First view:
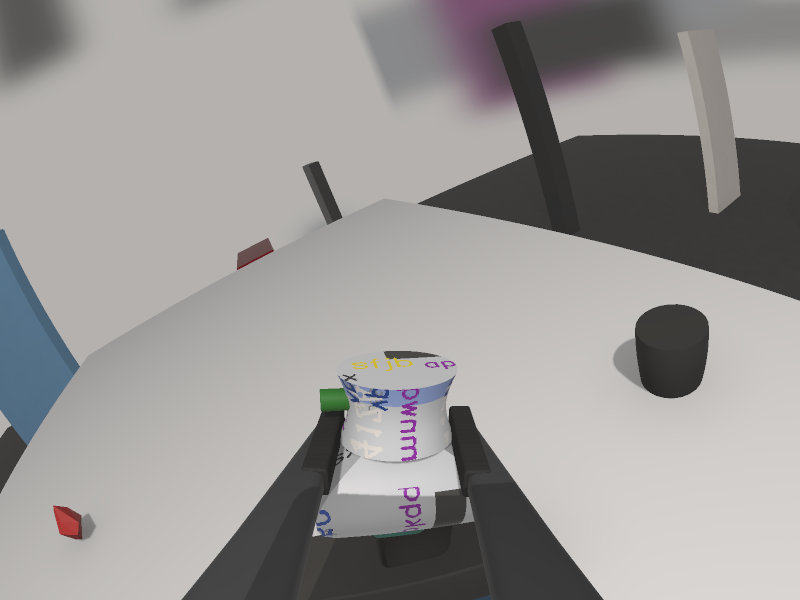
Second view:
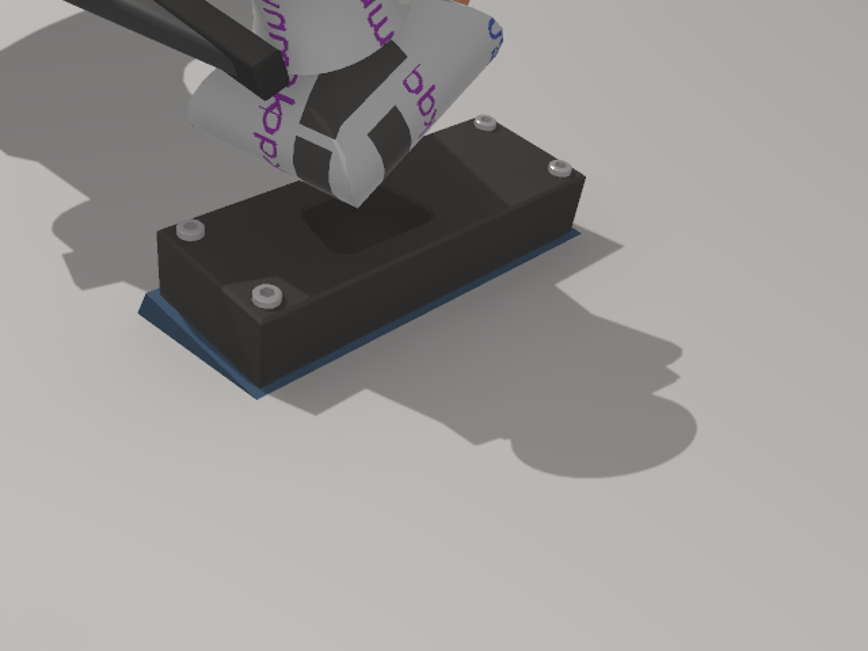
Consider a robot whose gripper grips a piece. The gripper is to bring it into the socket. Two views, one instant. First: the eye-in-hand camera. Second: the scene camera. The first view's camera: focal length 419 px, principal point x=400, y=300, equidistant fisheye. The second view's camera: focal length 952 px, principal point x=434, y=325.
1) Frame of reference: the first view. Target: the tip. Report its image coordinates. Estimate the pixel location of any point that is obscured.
x=395, y=524
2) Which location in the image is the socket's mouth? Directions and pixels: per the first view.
x=414, y=541
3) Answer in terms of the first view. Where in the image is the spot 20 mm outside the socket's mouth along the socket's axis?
x=395, y=508
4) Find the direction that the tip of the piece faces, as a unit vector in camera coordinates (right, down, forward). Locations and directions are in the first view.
[-0.01, 0.98, 0.22]
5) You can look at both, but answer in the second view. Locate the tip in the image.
x=366, y=152
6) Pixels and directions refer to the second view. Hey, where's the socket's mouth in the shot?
x=364, y=214
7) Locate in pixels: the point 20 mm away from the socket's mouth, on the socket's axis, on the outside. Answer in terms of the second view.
x=372, y=143
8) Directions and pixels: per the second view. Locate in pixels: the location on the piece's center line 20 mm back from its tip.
x=350, y=88
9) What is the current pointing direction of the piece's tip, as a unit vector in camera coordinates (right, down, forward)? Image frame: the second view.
[0.12, 0.55, 0.82]
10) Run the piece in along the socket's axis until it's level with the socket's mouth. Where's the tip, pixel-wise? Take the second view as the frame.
x=360, y=205
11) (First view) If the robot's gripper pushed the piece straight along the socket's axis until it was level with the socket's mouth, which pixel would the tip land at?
x=409, y=549
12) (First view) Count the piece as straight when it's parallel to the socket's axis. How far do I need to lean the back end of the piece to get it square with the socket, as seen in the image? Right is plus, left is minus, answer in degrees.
-21°
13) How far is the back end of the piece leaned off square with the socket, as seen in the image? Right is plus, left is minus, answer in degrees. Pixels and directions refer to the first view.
21°
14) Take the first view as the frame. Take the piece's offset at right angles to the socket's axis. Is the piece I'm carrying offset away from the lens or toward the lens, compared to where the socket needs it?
It's offset toward the lens.
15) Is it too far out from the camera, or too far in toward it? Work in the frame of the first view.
Too far in toward the camera, 2.7 mm.
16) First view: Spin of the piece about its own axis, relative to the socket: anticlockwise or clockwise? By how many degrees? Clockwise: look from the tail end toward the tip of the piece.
11 degrees anticlockwise
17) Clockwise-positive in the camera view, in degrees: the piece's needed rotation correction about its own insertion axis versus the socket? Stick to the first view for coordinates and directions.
11°
